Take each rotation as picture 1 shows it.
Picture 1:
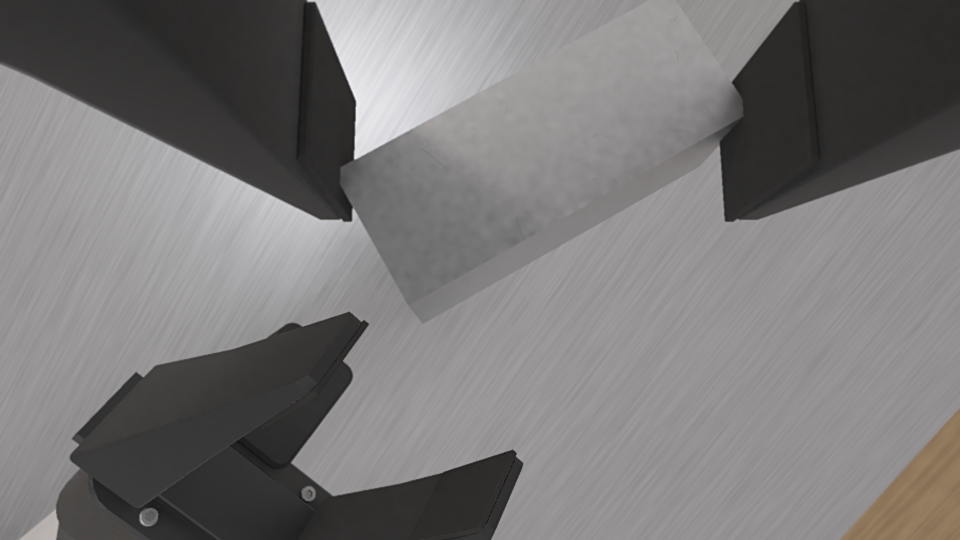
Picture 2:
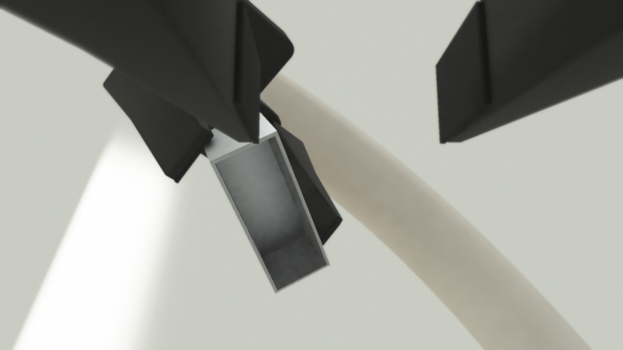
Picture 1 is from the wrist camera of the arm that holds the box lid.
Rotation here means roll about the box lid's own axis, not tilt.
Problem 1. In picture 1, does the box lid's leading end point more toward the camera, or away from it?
away
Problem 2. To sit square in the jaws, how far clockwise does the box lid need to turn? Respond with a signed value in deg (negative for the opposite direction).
30
